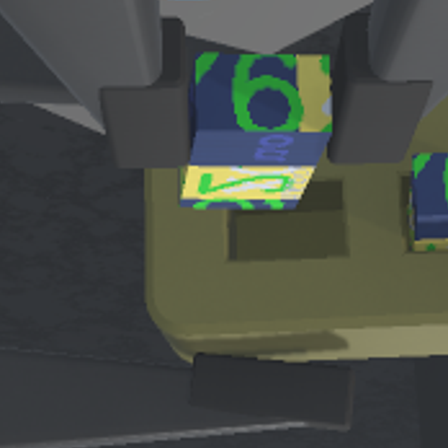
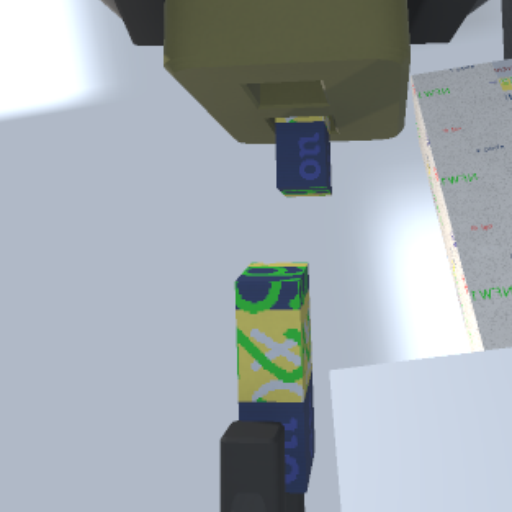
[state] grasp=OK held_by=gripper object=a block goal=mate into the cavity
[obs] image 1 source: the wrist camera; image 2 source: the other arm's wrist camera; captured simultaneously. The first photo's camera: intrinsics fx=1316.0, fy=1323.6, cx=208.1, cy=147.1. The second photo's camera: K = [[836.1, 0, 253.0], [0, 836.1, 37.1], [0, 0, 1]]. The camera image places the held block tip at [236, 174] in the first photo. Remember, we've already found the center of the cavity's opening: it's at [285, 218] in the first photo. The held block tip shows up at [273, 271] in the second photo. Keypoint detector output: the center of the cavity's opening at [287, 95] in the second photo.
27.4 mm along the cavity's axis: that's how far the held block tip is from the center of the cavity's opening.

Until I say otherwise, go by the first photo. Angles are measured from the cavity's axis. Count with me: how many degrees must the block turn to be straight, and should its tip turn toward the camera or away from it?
3 degrees, toward the camera.

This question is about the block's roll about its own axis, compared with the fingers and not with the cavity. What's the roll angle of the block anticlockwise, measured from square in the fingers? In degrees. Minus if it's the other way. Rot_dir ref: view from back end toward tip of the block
0

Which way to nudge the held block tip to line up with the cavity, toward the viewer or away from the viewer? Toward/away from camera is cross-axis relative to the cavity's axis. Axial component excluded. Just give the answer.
Away

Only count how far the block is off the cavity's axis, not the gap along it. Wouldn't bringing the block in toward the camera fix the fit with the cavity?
No

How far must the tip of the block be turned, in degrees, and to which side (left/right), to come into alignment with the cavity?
11 degrees, right

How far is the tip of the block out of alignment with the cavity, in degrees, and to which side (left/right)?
11 degrees, left

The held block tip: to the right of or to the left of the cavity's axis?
Left

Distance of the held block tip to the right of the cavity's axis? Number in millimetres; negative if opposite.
-5.0

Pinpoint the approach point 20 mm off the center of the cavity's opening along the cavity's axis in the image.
[275, 174]

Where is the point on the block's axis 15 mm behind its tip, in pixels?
[250, 133]

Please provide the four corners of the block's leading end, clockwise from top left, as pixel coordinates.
[178, 141], [291, 142], [294, 208], [179, 207]

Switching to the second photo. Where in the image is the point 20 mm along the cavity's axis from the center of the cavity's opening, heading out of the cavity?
[290, 222]

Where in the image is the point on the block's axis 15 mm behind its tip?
[277, 377]

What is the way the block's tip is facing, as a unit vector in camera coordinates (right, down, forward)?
[-0.03, -1.00, 0.09]

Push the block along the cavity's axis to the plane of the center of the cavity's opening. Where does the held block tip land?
[270, 90]

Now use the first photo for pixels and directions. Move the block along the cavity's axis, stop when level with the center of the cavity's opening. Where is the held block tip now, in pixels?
[254, 234]
